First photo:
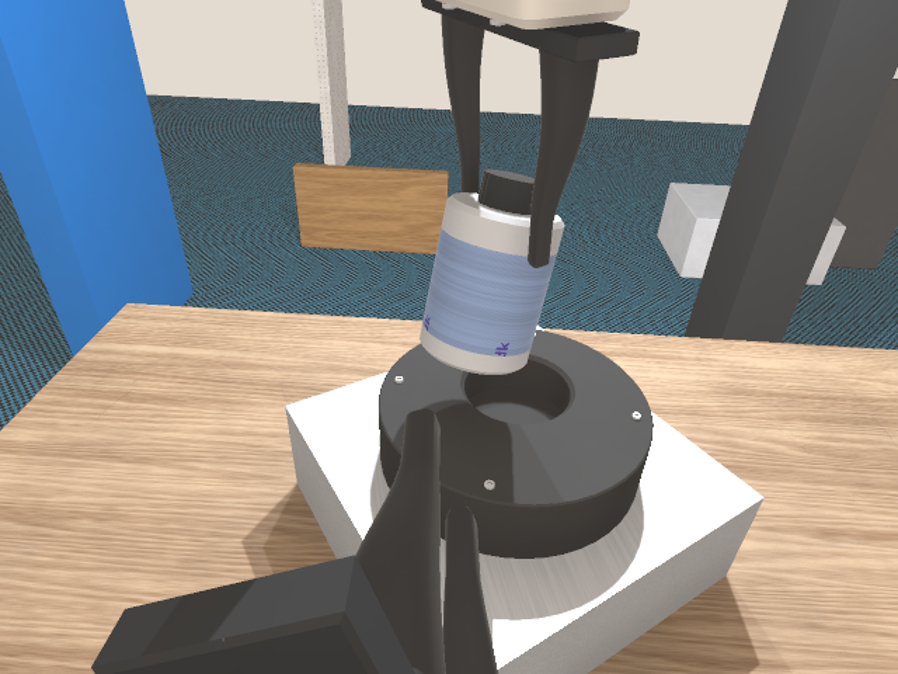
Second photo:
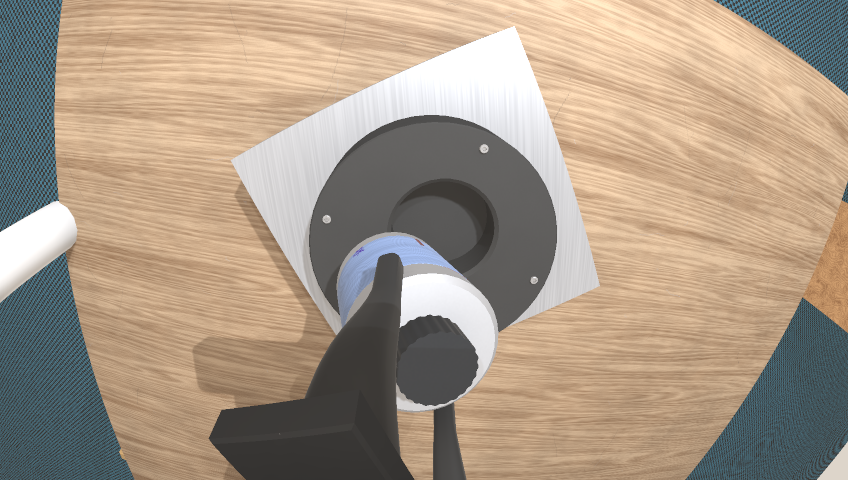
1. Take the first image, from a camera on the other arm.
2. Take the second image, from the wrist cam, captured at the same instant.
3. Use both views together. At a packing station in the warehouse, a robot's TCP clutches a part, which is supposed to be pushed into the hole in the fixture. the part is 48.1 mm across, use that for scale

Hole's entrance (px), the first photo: [517, 385]
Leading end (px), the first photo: [472, 351]
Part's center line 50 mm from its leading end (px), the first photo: [498, 240]
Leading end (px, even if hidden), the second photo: [391, 284]
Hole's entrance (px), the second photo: [443, 233]
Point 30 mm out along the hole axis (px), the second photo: [450, 259]
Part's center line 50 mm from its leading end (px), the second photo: [416, 332]
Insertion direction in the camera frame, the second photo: [-0.06, -0.39, 0.92]
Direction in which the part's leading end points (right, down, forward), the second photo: [-0.24, -0.22, 0.95]
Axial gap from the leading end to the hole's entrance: 0.0304 m
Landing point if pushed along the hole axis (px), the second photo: [391, 255]
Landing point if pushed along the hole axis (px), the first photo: [469, 403]

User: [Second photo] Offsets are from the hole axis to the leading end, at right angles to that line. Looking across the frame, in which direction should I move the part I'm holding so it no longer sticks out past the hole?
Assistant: To the right.

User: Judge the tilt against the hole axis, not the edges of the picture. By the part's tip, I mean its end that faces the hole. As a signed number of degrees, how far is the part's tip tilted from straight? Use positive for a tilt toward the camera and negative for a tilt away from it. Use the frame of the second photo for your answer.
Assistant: -9°

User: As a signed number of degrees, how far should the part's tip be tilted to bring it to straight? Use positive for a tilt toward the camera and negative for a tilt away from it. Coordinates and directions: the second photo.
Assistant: +9°

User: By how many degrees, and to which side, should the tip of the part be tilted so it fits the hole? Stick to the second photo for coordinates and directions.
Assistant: 12° to the right

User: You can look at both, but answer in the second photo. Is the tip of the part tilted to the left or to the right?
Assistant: The tip is tilted to the left.

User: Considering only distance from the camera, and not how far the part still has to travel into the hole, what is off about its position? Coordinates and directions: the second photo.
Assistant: It is too far from the camera

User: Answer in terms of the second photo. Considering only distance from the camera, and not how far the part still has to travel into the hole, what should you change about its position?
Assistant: Move it closer to the camera
